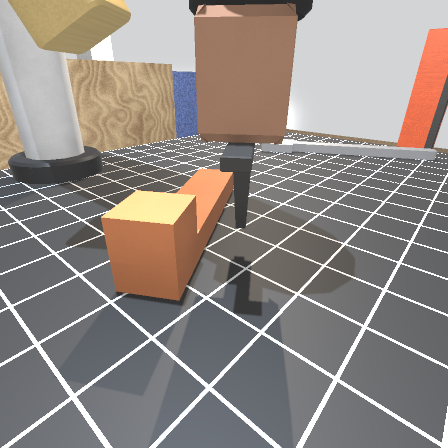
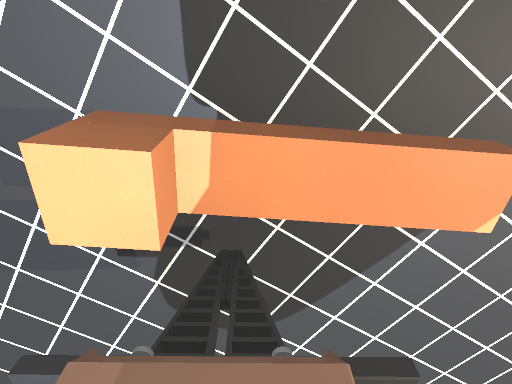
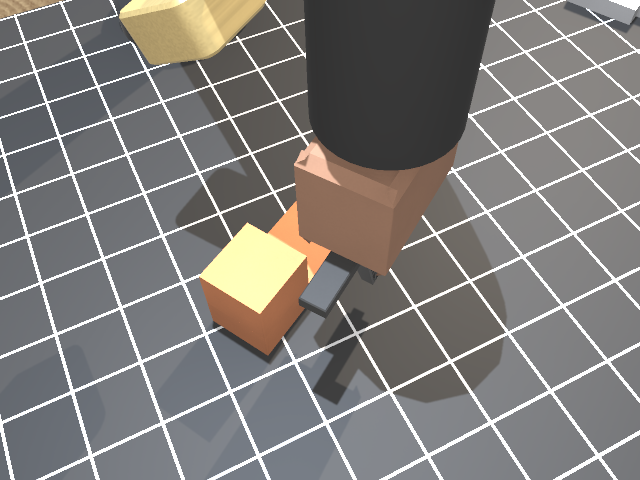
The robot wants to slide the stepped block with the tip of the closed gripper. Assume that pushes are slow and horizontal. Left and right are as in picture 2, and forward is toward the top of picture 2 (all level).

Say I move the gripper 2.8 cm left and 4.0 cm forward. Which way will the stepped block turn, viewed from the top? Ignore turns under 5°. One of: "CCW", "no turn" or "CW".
CW

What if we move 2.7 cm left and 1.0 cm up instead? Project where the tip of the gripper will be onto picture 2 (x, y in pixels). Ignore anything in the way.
(162, 270)

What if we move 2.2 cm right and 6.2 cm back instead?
(276, 345)

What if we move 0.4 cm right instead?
(239, 255)
